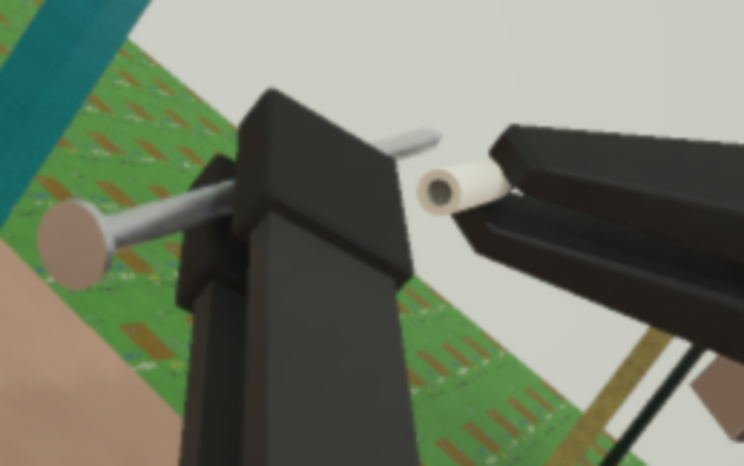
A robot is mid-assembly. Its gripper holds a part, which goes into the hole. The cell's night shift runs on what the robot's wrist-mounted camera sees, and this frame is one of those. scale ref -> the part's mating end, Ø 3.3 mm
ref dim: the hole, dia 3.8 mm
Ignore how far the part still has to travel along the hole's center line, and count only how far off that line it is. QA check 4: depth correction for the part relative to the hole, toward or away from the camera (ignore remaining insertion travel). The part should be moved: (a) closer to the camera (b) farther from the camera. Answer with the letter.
b
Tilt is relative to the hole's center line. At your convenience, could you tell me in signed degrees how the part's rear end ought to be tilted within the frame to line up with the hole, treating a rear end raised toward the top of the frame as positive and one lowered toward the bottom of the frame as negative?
+4°
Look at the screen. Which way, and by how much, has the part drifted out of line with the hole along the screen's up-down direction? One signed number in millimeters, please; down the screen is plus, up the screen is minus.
-7.8 mm
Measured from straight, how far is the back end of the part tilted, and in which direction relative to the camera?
5°, away from the camera
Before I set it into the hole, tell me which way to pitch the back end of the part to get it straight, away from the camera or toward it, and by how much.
Toward the camera by 5°
